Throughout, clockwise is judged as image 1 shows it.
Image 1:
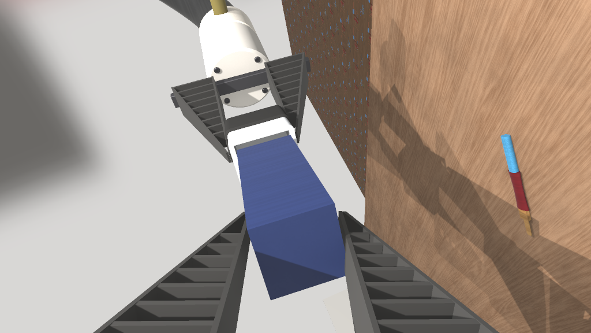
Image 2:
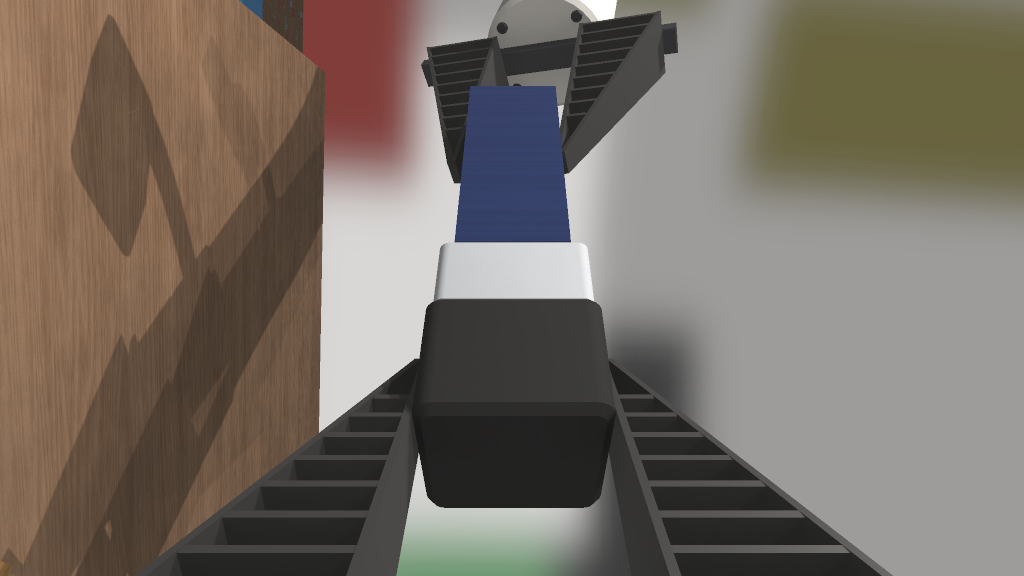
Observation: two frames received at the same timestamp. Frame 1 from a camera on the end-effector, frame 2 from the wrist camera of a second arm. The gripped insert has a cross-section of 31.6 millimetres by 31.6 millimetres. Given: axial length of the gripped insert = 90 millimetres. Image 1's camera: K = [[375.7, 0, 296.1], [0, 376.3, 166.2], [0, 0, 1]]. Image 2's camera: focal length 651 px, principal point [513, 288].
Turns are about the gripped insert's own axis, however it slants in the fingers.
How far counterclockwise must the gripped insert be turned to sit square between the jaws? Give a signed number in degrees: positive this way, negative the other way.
-13
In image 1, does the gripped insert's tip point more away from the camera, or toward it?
Away
